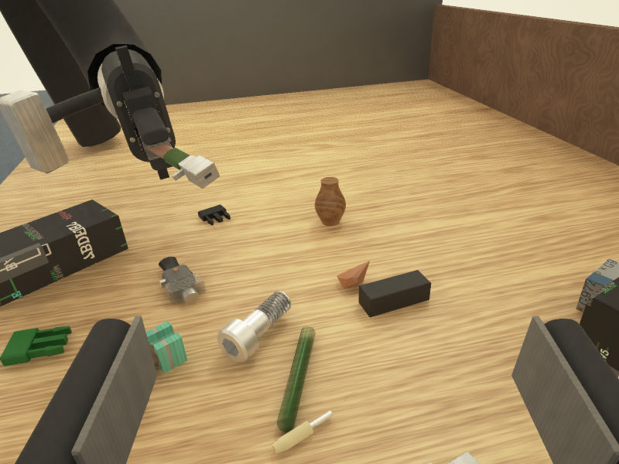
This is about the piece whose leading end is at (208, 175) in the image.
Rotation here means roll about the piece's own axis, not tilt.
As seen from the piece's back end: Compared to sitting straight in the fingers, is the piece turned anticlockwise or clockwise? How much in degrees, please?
clockwise, 10 degrees

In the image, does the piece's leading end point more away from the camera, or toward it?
toward

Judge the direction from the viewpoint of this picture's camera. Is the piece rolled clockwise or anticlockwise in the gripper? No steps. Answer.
anticlockwise

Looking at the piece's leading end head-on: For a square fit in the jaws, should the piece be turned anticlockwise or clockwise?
clockwise
